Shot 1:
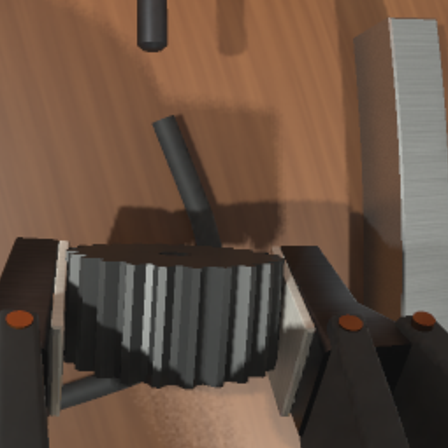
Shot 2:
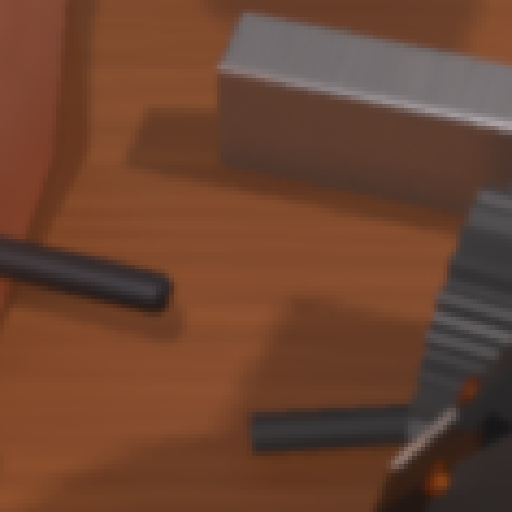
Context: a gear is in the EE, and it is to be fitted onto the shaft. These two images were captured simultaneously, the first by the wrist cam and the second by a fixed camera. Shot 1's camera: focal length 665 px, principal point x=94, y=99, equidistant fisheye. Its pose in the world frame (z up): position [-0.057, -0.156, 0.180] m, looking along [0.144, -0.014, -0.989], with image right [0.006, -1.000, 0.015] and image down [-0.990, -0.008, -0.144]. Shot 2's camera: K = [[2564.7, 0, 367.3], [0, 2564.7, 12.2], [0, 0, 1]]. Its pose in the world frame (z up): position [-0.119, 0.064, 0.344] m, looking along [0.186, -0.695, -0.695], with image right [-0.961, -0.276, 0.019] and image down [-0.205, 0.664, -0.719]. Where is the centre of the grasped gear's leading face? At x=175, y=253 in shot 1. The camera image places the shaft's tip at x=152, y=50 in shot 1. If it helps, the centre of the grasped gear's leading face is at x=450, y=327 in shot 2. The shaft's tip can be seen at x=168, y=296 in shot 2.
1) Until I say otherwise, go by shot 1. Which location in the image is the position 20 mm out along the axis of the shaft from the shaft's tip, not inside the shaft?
x=153, y=143

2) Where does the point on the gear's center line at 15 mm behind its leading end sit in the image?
x=171, y=325

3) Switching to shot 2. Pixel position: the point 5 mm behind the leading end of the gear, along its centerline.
x=482, y=336

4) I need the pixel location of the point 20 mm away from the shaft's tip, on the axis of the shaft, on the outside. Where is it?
x=294, y=326

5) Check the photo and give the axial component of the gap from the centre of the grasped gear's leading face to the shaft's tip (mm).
42.9 mm

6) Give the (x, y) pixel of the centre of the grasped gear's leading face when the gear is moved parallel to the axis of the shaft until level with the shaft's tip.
x=177, y=263

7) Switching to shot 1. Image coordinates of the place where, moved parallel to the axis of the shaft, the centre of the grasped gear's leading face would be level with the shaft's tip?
x=174, y=47

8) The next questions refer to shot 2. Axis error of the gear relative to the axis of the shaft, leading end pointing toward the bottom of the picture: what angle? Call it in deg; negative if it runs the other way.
-3

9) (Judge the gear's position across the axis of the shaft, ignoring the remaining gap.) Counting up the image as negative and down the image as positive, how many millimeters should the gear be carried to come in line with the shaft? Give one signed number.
+5.1 mm

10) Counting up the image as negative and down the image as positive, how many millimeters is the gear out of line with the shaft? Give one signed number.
-5.1 mm
